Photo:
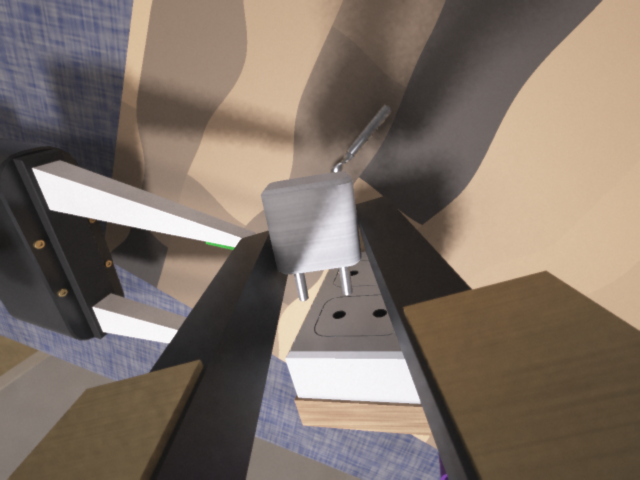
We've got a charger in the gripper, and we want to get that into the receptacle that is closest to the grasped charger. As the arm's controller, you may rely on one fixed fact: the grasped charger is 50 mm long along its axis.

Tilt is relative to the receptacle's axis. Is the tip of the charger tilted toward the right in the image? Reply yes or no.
no

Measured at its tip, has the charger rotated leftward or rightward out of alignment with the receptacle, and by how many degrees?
Leftward, 4°

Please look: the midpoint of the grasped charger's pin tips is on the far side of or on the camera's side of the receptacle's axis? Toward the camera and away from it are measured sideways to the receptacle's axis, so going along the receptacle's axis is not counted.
camera's side

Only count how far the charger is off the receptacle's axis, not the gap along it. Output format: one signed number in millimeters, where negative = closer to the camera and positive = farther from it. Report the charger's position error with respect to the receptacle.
-4.1

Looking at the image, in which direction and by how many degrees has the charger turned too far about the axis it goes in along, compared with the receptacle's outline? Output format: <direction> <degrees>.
counterclockwise 15

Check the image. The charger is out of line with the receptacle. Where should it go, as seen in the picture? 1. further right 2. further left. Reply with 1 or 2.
1

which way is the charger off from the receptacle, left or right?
left

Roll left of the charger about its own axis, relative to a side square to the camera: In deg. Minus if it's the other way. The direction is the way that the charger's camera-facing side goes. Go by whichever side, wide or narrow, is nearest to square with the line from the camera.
+4

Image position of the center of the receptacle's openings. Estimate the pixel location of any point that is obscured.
x=359, y=313

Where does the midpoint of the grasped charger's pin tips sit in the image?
x=325, y=296

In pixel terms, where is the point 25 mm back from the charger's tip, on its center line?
x=316, y=242

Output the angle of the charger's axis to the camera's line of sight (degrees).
60

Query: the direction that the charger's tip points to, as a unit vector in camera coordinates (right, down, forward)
[0.15, 0.92, 0.35]

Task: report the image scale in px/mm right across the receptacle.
2.2

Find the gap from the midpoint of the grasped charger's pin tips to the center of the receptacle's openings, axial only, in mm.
15.1

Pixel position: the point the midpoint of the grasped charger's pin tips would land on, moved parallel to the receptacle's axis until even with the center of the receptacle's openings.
x=333, y=325

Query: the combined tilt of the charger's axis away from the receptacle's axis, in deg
4
